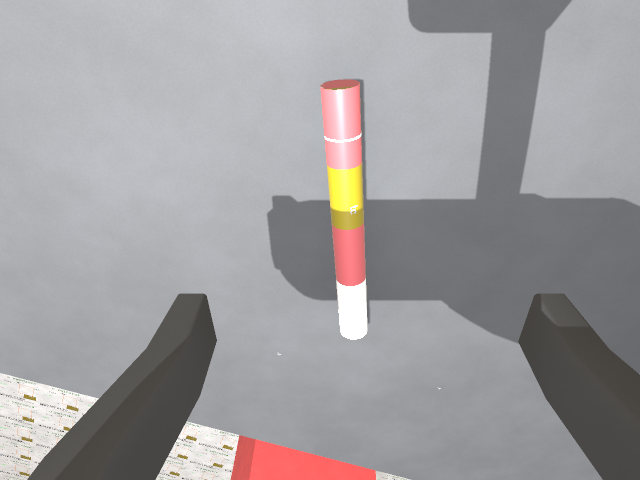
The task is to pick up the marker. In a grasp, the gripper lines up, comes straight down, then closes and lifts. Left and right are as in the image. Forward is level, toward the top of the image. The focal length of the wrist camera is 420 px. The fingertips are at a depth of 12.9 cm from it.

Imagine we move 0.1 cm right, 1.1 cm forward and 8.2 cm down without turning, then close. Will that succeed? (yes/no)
yes

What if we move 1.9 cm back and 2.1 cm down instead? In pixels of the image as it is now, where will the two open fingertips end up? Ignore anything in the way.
[232, 314] and [490, 314]
